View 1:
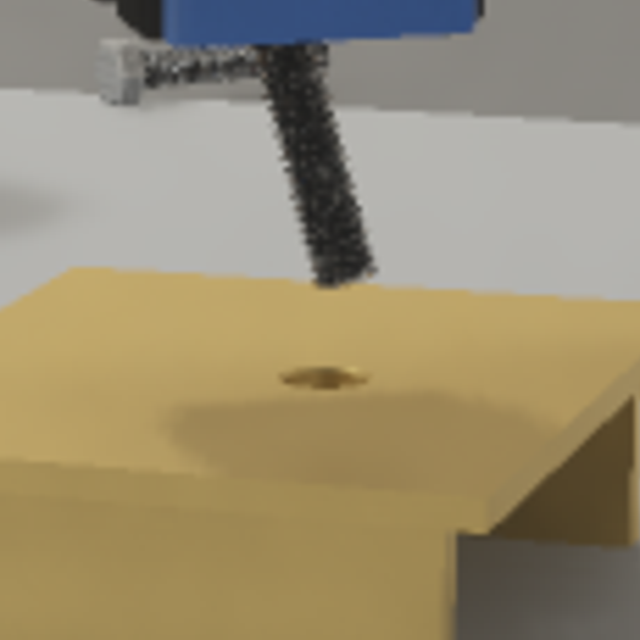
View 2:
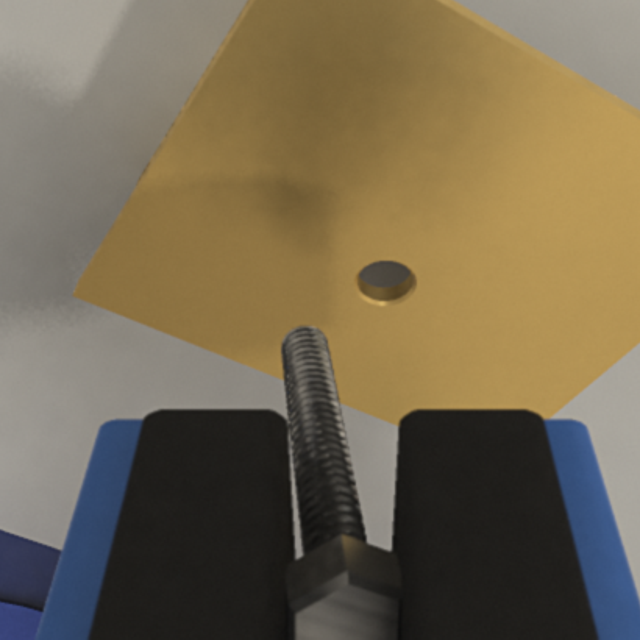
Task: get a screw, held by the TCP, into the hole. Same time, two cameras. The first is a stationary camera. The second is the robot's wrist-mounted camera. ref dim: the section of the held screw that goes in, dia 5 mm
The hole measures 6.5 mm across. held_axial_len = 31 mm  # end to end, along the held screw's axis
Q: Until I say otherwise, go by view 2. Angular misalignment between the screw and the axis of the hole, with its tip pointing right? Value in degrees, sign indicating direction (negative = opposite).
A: -8

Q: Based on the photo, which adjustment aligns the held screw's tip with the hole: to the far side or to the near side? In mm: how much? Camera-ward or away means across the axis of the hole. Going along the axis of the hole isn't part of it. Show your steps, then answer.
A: View 2: tip at x=304, y=344, hole at x=385, y=283
View 1: tip at x=347, y=281, hole at x=326, y=377
Let g be the gap along the axis, d the offset away from view 2's camera, and s the offset to the right in view 2
s ≈ -8.9 mm
In view 2 it looks 5.7 mm out along the axis: 0.72 g + 0.7 d + 0.05 s = 5.7
In view 1 it looks 1.4 mm across the axis (right is positive): 0.97 d - 0.25 s = 1.4
Solving: g = 9.4 mm, d = -0.9 mm
Answer: Far side, 0.9 mm

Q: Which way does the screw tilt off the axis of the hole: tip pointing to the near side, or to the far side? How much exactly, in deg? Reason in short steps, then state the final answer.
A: If it were straight, the screw would be seen about 50° from end-on
It's seen about 36° from end-on
Its back end leans 50 - 36 = 14° to the near side, so its tip points to the far side
Answer: Far side, 14 deg
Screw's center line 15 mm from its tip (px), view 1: x=293, y=82
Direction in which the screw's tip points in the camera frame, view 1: [0.29, 0.93, 0.22]
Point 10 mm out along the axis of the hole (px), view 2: x=389, y=354
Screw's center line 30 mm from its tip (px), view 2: x=345, y=617
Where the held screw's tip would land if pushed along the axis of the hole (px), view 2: x=307, y=278
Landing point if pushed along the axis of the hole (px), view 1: x=345, y=405
